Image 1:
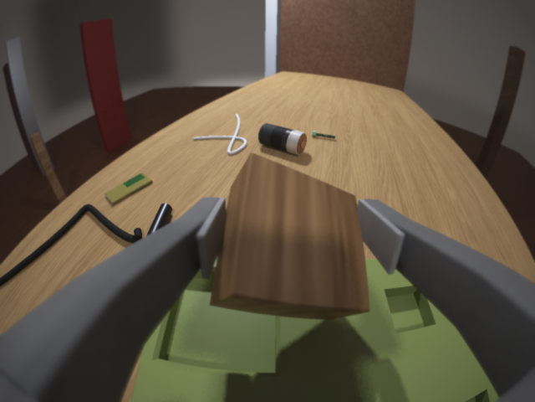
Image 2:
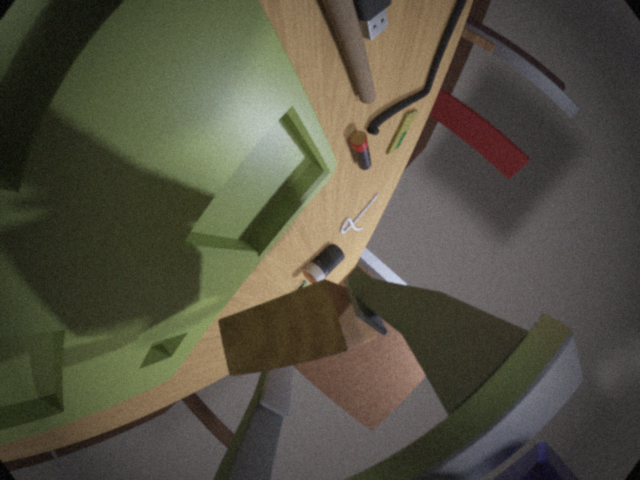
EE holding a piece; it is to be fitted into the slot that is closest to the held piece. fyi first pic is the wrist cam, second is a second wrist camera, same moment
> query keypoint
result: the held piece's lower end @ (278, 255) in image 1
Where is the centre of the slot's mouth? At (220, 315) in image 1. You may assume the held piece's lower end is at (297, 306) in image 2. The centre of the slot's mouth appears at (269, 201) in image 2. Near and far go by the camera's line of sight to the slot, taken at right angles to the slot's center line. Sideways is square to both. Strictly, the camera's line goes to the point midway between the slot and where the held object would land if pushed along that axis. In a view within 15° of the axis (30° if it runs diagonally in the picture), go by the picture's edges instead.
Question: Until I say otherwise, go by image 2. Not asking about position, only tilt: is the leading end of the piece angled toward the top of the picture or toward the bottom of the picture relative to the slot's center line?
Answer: Up

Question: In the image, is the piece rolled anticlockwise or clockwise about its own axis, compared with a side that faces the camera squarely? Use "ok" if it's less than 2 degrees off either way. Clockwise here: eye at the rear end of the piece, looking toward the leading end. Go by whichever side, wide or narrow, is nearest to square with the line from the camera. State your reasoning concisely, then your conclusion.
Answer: Across its leading end, its midline runs from (255, 320) to (346, 287)
Square to the camera, that would run from (245, 318) to (348, 292)
So it's rolled about 27° anticlockwise
Answer: Anticlockwise

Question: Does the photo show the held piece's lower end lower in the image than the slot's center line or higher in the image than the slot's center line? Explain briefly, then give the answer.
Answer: Leading end at (297, 306), slot at (269, 201)
Gap along the axis ≈ 34.4 mm
Pushed straight in, it lands at (244, 252)
Its miss has a component of 52.9 px toward the bottom of the picture
Scale that way ≈ 2.33 px/mm
Offset = 52.9 / 2.33 = 22.7 mm
Answer: Lower

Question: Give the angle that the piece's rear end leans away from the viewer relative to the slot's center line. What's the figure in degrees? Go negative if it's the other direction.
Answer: -10

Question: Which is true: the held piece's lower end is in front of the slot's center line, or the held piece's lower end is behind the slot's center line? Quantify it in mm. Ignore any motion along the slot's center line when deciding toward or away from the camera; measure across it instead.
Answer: Behind, 18.2 mm

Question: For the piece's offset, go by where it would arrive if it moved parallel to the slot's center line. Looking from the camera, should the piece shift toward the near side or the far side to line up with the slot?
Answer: Near side

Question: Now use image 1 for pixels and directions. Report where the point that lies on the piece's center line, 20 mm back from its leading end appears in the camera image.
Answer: (307, 235)

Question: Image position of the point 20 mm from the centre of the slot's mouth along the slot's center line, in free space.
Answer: (212, 296)

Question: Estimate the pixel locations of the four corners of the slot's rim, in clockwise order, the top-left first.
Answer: (181, 266), (276, 272), (275, 372), (156, 357)

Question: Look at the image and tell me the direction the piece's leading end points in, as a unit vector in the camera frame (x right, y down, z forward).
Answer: [-0.44, 0.50, 0.75]

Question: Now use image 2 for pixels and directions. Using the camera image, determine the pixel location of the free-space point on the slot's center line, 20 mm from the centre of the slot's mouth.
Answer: (304, 234)

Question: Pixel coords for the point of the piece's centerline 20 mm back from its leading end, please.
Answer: (309, 351)

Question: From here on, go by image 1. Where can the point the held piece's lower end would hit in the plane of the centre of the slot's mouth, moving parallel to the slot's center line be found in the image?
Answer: (275, 296)
